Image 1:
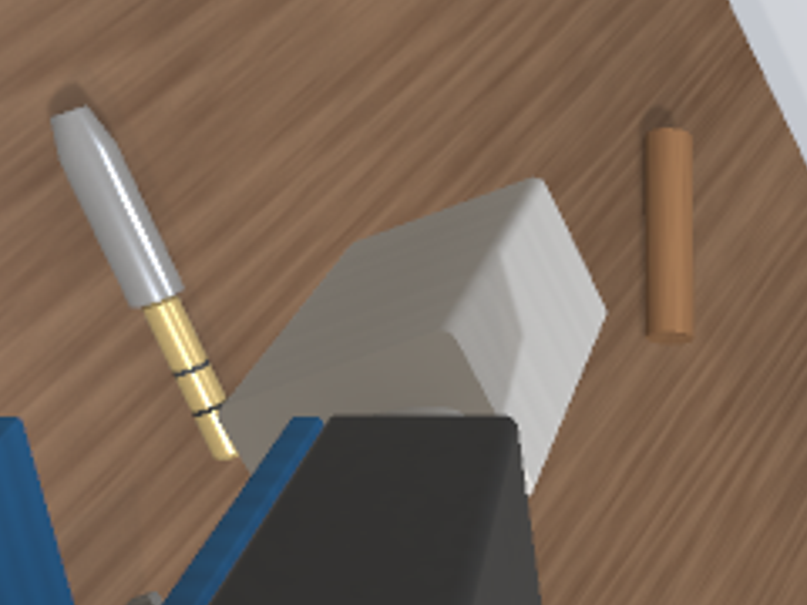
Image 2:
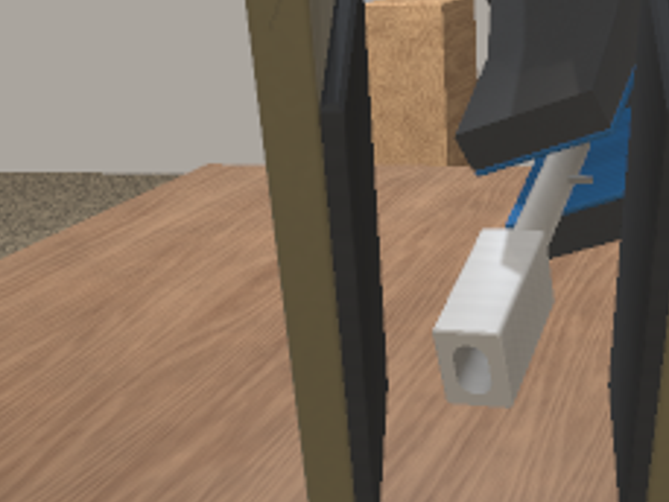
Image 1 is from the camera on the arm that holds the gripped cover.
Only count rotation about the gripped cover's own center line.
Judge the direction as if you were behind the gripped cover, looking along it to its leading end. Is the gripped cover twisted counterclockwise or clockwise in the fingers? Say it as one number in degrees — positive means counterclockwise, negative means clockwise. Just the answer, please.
+20
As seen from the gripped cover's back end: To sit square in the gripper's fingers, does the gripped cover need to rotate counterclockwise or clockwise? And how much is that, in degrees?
20° clockwise
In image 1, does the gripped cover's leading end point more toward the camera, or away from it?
Away
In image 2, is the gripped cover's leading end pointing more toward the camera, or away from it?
Toward
